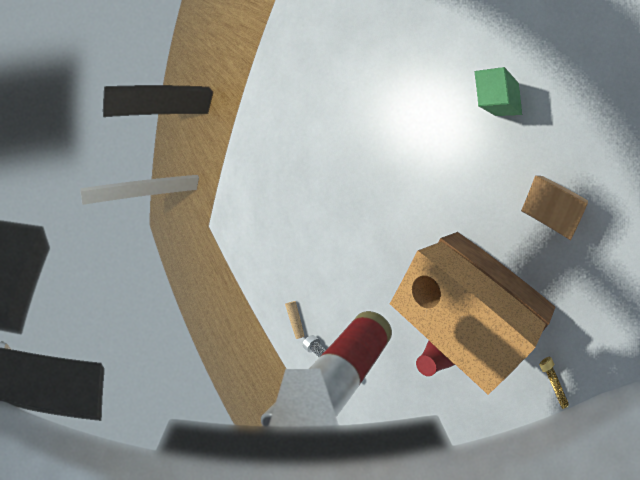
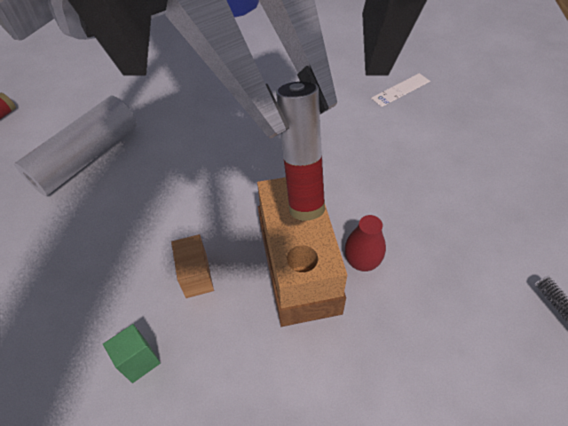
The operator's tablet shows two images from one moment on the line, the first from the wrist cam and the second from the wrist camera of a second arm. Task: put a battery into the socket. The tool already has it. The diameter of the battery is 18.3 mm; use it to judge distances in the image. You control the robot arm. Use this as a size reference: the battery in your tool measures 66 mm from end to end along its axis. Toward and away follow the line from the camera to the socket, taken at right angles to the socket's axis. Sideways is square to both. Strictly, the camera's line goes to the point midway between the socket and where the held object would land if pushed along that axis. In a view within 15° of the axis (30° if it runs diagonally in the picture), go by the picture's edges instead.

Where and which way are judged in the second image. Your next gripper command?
Swing the battery's rear end 5° right and 17° to the near side, pivoting on its tip. Shift the battery 2.1 mm left and 2.3 mm to the near side. Then guide it straight in.
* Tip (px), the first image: (373, 328)
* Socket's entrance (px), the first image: (425, 292)
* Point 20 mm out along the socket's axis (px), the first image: (405, 303)
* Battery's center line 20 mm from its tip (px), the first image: (352, 355)
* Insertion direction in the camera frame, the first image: [0.78, -0.17, 0.61]
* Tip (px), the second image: (307, 210)
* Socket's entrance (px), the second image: (302, 258)
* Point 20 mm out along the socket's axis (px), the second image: (302, 240)
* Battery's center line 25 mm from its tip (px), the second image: (303, 168)
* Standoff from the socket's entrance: 46.0 mm
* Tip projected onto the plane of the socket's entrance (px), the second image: (306, 255)
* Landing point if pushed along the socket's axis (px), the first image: (426, 297)
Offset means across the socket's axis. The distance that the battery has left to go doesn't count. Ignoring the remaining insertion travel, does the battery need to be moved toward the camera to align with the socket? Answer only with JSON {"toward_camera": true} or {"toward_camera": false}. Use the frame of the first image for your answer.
{"toward_camera": true}
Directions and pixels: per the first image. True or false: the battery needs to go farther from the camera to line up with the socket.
False
